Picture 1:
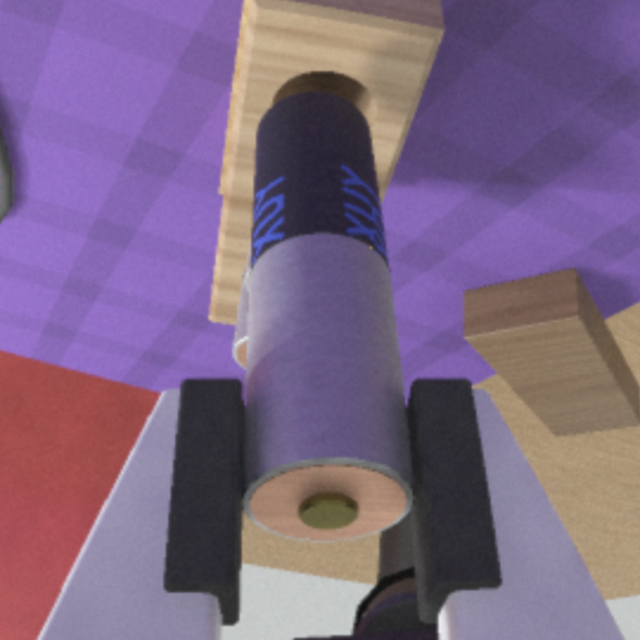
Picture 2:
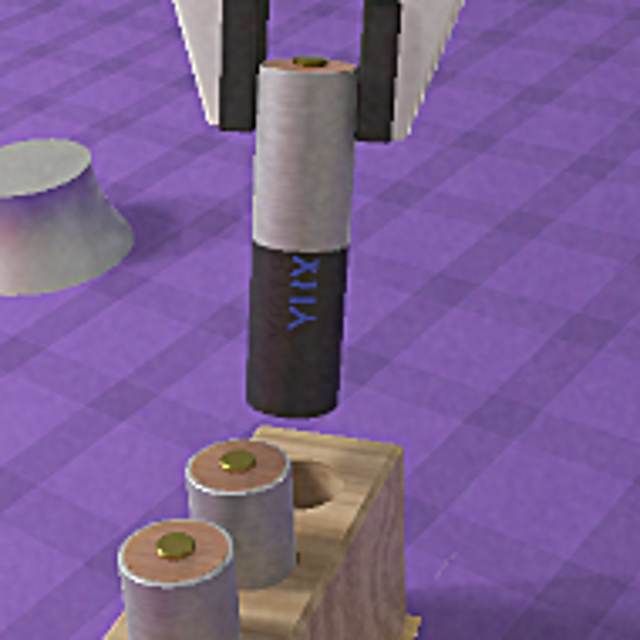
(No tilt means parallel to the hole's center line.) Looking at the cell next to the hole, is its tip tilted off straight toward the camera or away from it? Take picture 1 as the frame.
Its tip is tilted off away from the camera.

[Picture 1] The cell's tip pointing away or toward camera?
away

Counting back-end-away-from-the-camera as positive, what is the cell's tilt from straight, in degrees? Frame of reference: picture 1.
-8 degrees

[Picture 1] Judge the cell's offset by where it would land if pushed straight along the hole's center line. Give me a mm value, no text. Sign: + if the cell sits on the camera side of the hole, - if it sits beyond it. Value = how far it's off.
7

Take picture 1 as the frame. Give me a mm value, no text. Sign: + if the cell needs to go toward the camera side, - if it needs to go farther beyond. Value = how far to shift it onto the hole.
-7

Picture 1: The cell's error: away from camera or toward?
Toward the camera.

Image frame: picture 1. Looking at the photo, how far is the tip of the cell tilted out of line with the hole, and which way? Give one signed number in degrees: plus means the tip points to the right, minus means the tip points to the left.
-4°

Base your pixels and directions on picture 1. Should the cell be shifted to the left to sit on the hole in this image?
No

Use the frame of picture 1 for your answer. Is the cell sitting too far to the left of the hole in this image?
Yes

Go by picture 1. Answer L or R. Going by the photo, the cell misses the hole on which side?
L
